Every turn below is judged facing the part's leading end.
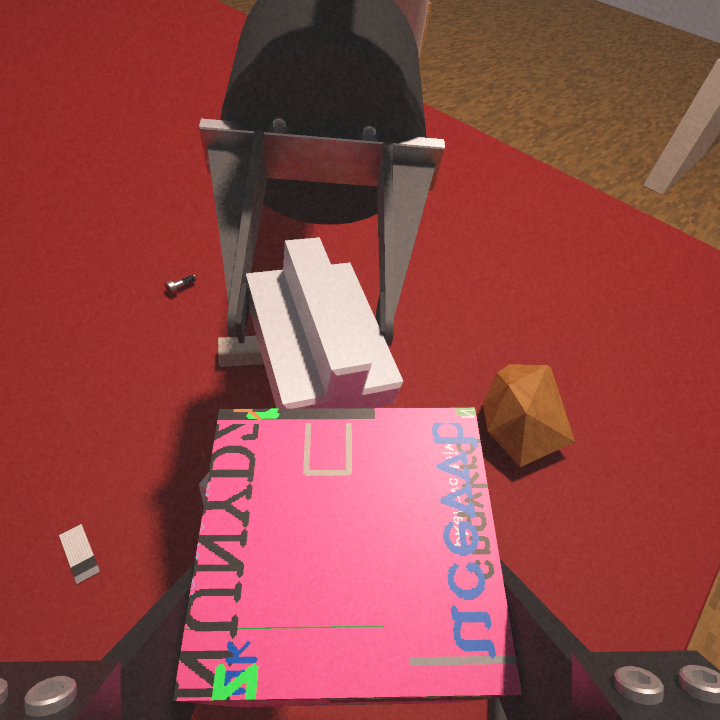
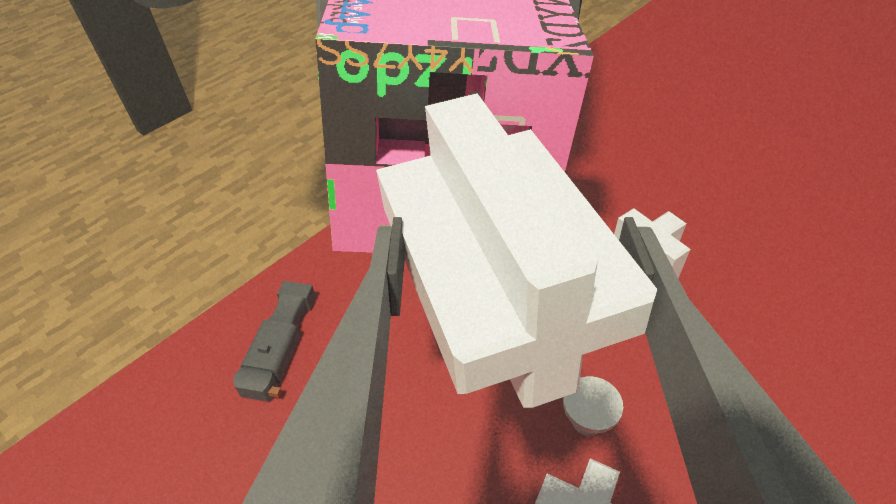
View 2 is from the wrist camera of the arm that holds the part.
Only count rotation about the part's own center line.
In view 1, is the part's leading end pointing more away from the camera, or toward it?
toward
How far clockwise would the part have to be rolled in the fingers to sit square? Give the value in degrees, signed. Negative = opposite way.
-4.5
